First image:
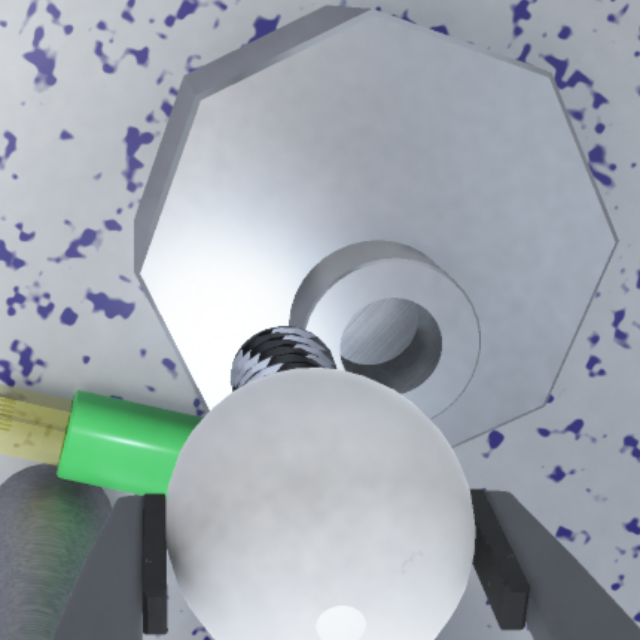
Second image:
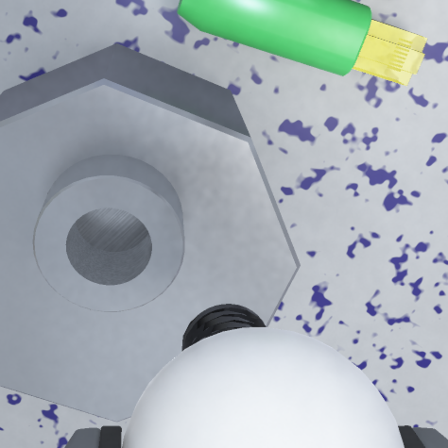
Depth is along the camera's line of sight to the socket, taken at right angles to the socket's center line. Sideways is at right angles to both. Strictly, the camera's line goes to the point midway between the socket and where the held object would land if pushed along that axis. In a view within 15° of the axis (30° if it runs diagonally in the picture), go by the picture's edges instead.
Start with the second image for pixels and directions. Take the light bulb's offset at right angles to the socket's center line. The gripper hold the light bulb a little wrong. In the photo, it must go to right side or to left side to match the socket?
Left side
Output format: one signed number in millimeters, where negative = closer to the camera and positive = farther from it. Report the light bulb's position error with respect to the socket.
6
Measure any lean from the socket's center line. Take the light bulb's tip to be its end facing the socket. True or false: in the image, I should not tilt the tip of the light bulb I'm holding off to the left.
True
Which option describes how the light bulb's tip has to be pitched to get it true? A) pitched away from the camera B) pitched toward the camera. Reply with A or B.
B
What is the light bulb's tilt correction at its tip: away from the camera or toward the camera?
The tip needs 8° toward the camera.
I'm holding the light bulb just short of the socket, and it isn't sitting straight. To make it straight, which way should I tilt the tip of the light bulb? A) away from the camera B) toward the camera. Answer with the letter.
B
